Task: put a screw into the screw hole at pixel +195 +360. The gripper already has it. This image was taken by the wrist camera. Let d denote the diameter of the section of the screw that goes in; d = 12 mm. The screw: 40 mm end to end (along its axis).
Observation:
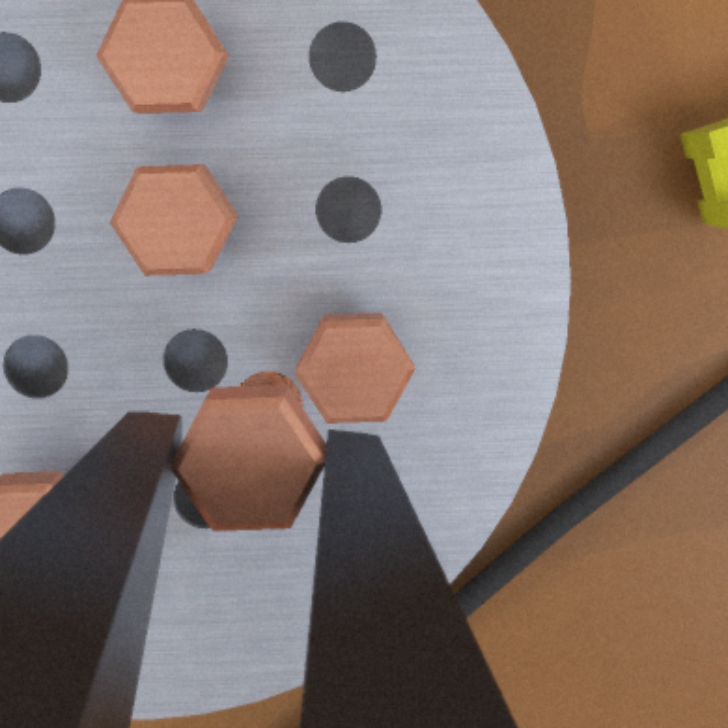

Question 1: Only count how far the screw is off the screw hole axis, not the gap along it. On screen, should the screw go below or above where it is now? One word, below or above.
above
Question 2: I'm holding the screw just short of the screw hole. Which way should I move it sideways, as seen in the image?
Left.
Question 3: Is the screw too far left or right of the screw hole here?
right
